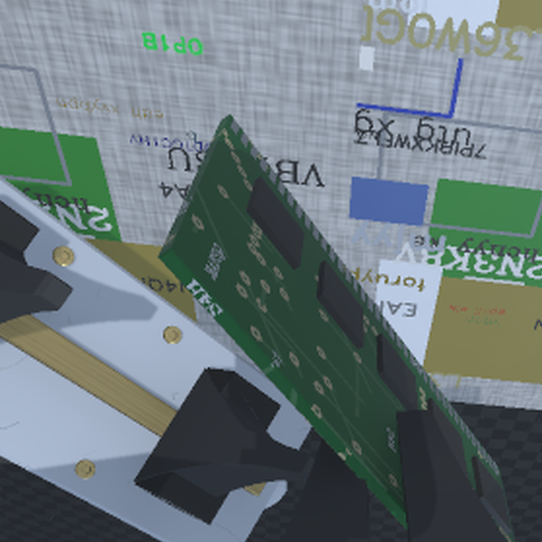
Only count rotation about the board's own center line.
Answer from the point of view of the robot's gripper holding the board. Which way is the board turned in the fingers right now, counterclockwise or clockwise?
counterclockwise

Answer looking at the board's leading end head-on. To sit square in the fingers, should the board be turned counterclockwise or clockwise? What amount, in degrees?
counterclockwise, 30°

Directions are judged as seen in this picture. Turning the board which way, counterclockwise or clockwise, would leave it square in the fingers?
clockwise

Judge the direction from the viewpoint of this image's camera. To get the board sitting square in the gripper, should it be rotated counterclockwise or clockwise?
clockwise
